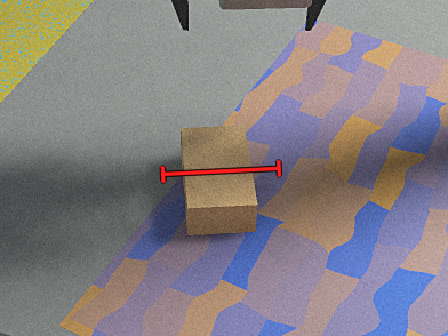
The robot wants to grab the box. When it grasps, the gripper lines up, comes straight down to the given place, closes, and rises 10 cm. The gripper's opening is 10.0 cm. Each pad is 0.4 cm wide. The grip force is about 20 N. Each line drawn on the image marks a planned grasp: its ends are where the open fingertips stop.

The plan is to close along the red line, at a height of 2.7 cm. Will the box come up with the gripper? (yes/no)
yes
